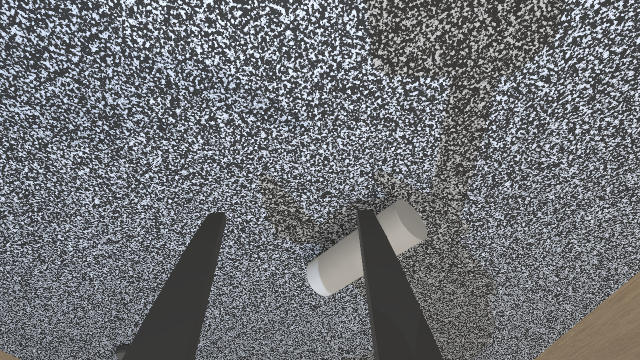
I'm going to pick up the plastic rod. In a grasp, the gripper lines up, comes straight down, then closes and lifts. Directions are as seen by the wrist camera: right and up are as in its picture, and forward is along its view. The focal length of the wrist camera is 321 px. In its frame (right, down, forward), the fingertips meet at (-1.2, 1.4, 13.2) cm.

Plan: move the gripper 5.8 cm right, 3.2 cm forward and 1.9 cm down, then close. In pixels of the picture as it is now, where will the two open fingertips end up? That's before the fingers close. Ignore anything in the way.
(358, 246) and (463, 244)

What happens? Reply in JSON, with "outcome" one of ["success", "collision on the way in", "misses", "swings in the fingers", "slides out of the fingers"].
{"outcome": "misses"}

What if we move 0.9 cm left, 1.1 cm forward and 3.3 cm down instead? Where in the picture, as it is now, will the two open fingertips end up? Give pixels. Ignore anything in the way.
(212, 286) and (333, 284)

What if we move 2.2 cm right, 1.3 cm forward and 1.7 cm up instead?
(282, 174) and (401, 173)

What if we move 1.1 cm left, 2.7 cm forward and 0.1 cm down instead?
(219, 210) and (328, 208)

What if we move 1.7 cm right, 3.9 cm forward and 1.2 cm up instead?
(280, 185) and (381, 183)

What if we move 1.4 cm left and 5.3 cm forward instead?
(228, 205) and (321, 203)

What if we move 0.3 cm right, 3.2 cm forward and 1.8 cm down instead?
(250, 244) and (355, 242)

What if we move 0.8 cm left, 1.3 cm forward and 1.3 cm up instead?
(215, 182) and (335, 180)
